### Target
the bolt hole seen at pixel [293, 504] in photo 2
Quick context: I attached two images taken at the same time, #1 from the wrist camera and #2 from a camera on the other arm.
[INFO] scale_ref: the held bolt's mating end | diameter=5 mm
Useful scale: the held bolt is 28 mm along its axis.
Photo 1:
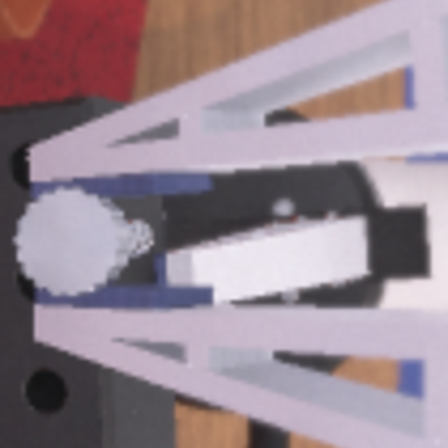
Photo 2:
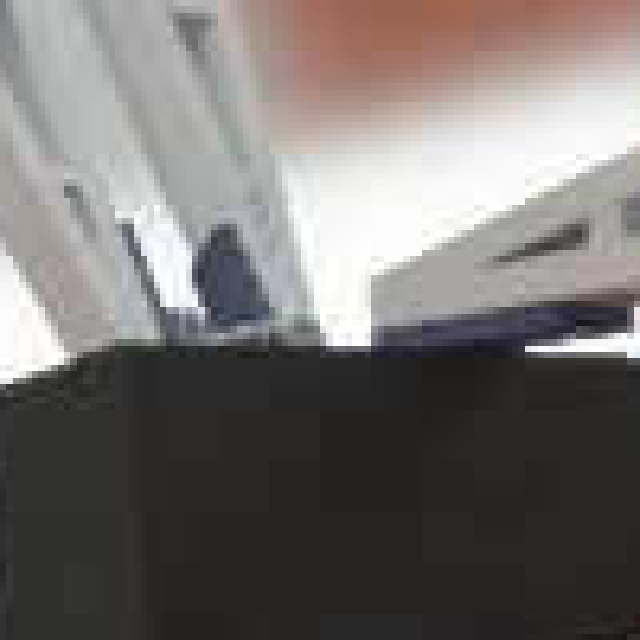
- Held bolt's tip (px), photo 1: [134, 237]
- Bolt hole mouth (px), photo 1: [36, 279]
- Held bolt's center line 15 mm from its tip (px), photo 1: [101, 240]
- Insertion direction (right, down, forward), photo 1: [0.43, 0.03, 0.90]
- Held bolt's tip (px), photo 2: [307, 340]
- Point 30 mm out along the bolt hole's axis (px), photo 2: [133, 527]
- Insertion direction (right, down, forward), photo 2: [0.60, -0.10, -0.79]
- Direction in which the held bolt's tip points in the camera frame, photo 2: [0.60, -0.05, -0.80]
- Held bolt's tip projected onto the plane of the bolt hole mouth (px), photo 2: [324, 335]
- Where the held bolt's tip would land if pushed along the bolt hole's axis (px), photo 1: [141, 237]
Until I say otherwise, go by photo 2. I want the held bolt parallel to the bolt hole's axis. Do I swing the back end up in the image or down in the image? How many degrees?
Unclear from this view: somewhere between 14.0° up and 25.0° down. I'd look again from closer, or from another side.
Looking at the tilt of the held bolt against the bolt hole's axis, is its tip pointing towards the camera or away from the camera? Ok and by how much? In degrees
Unclear from this view: probably between 9.0° towards and 32.0° away. I'd look again from closer, or from another side.
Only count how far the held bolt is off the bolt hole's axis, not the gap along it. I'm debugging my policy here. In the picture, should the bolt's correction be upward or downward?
Downward
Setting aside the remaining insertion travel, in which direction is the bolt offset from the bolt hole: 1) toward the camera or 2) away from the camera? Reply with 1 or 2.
2
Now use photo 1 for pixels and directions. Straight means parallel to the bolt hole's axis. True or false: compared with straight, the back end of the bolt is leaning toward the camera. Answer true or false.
true
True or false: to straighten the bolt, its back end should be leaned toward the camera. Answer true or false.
false
